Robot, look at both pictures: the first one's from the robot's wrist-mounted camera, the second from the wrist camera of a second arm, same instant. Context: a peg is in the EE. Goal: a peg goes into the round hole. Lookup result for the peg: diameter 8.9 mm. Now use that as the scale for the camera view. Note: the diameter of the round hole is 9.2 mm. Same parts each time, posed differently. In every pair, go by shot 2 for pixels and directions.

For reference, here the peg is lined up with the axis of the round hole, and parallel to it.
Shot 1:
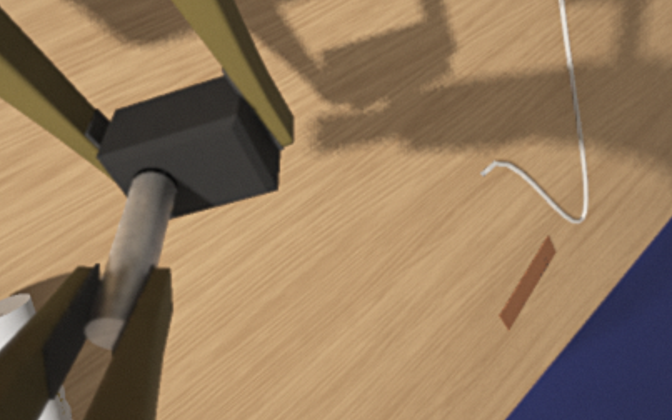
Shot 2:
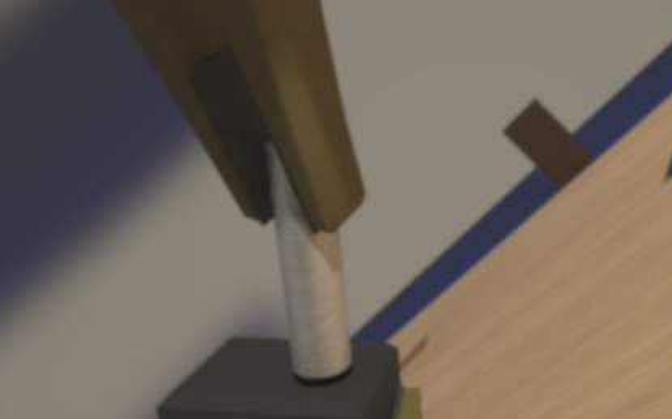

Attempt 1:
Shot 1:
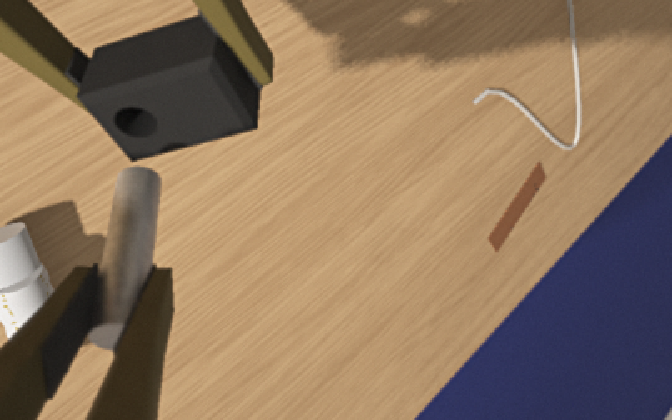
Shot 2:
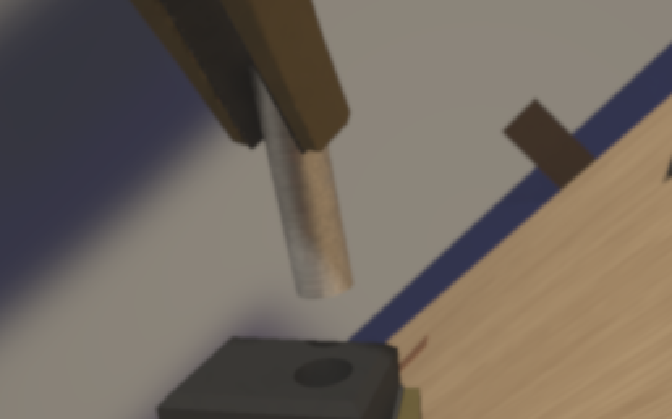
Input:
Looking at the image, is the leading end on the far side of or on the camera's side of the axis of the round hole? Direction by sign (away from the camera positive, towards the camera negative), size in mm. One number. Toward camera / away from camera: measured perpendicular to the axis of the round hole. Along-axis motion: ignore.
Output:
+4.9
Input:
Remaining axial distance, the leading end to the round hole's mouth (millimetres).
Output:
12.2 mm

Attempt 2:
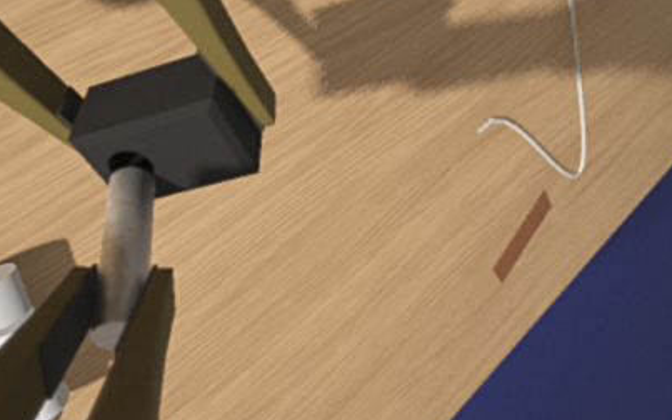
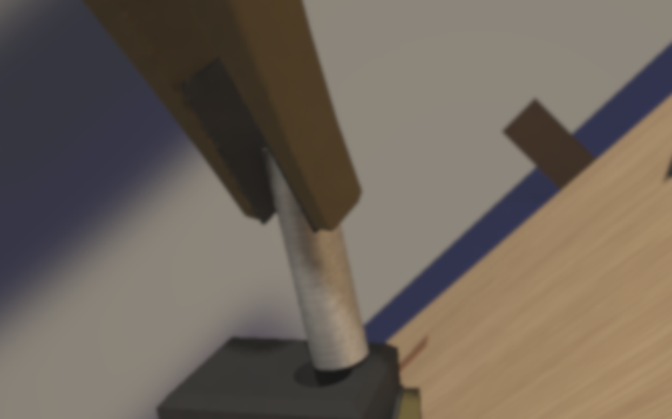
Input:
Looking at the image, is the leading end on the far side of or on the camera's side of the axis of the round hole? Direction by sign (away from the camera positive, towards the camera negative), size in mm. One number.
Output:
+2.7
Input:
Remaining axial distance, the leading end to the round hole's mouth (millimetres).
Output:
0.8 mm

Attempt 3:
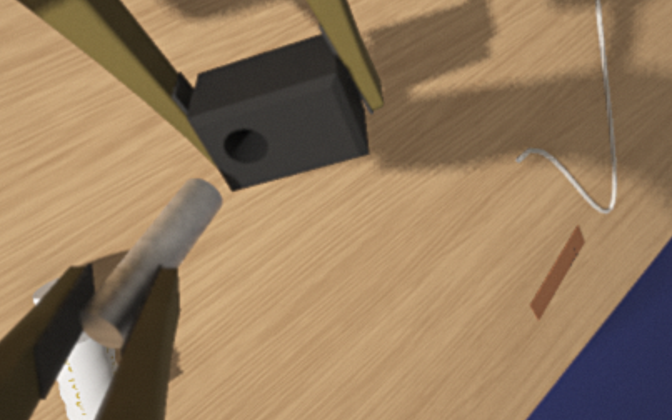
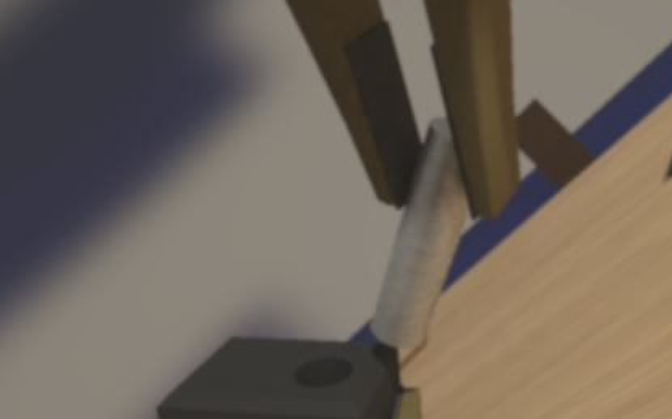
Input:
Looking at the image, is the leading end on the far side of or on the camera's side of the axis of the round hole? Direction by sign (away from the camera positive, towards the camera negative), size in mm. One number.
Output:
+0.8
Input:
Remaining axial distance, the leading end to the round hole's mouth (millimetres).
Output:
5.4 mm
